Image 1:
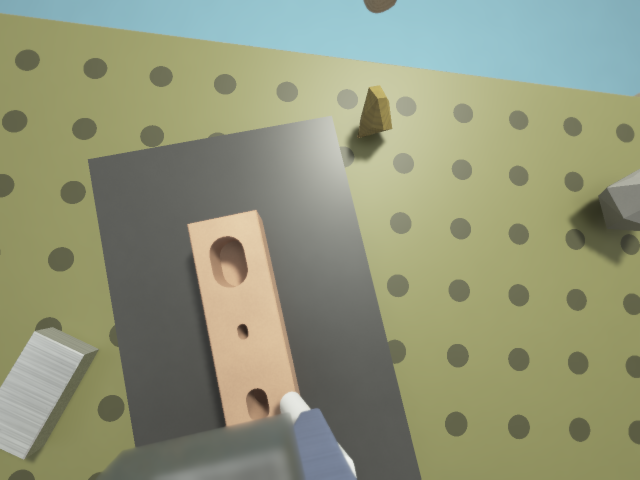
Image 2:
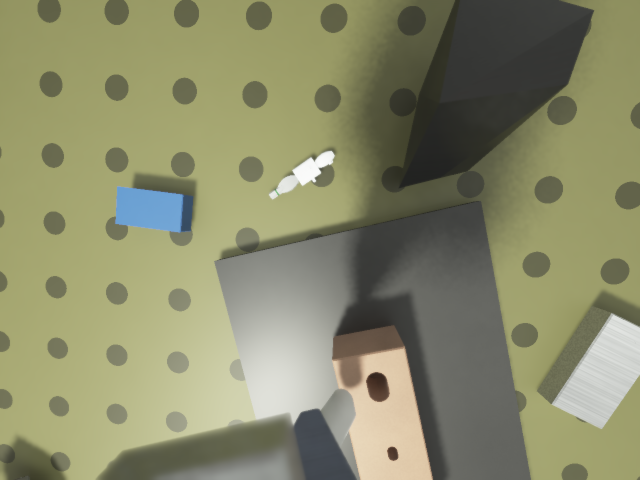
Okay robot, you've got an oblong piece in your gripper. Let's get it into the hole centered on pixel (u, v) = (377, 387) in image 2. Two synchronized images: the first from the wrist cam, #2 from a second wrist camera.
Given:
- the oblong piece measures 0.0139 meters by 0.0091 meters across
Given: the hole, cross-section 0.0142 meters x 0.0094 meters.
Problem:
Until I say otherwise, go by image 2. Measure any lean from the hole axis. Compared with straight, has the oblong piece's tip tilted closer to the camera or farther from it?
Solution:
Farther from the camera.
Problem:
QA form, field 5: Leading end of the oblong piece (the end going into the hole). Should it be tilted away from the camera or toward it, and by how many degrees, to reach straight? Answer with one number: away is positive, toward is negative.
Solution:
-7°
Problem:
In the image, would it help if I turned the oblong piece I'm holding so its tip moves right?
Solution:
No
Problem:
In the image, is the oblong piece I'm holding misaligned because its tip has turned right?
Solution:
Yes
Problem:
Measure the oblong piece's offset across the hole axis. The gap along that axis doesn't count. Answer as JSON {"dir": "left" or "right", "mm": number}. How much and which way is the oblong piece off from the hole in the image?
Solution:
{"dir": "left", "mm": 15.0}
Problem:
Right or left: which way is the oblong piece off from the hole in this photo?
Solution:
It's off to the left.
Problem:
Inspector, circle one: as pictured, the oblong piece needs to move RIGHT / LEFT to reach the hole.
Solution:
Right
